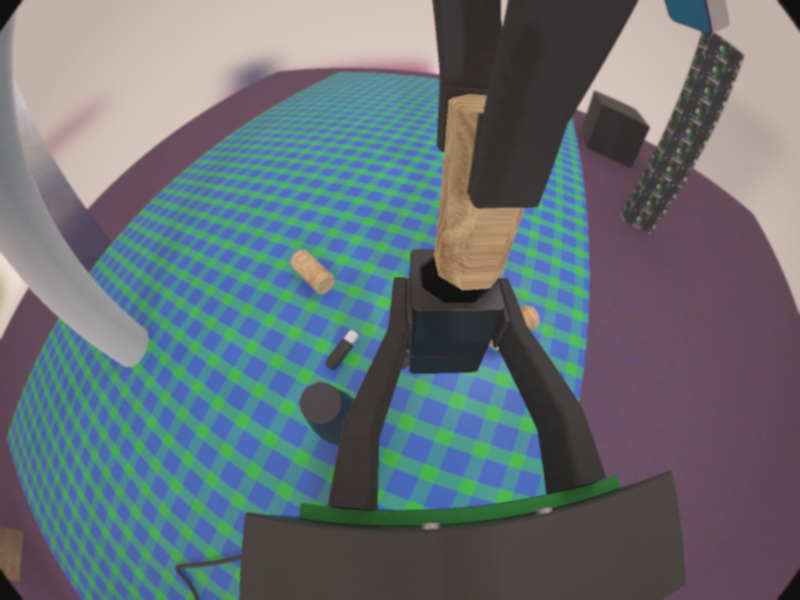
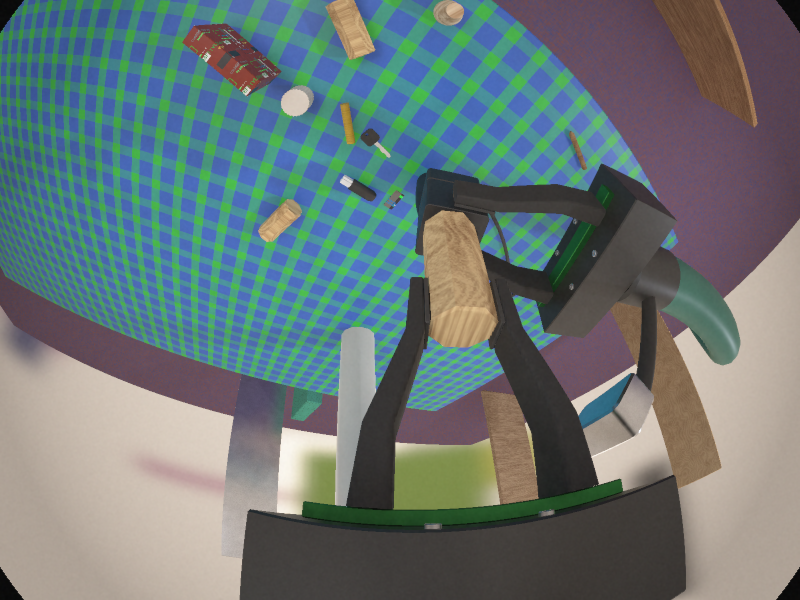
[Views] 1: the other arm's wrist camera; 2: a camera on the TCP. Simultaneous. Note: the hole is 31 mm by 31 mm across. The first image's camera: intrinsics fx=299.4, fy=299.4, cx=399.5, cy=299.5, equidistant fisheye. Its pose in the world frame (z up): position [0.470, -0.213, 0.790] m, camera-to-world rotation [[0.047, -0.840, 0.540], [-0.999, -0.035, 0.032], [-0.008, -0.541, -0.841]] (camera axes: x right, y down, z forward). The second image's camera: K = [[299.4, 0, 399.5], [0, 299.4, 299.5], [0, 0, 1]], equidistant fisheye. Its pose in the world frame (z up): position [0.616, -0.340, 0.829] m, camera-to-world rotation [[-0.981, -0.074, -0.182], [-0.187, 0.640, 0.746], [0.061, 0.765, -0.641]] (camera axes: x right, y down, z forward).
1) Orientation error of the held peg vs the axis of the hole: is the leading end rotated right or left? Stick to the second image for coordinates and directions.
Left

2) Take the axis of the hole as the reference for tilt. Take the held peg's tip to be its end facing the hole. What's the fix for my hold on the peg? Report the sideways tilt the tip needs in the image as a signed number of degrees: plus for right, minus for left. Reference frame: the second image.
4°

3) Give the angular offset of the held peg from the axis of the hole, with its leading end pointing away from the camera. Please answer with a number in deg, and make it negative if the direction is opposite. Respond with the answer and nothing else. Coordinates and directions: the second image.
-1

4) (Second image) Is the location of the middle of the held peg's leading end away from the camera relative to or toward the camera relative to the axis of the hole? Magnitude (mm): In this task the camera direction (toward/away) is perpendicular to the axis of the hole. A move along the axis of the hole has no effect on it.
Toward, 6.9 mm

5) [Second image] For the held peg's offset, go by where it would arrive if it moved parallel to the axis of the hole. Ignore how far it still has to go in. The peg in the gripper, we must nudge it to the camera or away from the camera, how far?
Away from the camera, 6.9 mm.

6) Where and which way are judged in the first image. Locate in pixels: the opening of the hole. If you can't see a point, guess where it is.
(455, 276)

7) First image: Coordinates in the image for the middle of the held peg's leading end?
(468, 265)

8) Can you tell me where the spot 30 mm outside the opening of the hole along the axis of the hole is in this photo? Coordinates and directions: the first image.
(464, 221)

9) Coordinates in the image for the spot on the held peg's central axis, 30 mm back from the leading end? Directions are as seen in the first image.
(479, 213)

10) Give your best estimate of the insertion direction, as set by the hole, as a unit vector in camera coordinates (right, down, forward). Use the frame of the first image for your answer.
[0.00, 0.67, 0.74]

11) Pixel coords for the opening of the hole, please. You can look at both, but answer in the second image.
(450, 236)

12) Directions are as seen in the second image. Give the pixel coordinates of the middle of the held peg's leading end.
(448, 231)

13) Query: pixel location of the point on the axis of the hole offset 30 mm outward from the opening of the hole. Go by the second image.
(452, 267)

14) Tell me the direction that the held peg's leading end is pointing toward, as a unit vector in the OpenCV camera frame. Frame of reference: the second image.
[0.02, -0.76, 0.65]

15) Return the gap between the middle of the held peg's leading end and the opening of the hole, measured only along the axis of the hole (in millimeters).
3.7 mm

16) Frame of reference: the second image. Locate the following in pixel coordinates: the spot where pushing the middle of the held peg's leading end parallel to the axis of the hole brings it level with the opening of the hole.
(448, 227)

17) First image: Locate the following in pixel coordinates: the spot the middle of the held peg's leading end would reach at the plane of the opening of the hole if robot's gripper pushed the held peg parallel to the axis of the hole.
(466, 271)
